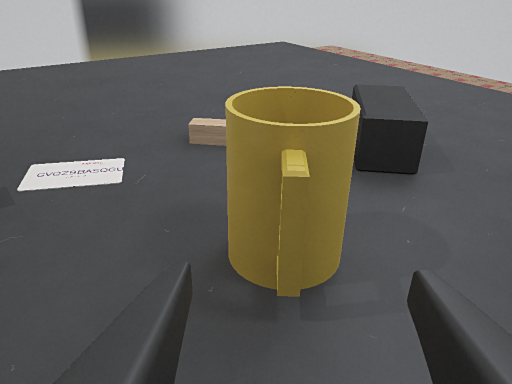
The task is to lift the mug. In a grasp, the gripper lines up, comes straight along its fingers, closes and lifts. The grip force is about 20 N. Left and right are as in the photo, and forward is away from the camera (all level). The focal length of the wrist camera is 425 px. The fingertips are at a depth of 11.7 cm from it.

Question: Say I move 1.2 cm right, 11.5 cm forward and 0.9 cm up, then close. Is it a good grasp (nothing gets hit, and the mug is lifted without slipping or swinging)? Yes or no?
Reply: No

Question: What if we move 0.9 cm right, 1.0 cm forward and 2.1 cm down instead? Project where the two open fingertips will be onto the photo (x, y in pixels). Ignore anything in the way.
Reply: [227, 309] and [415, 316]

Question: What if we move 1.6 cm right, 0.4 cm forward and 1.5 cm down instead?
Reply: [250, 308] and [451, 315]
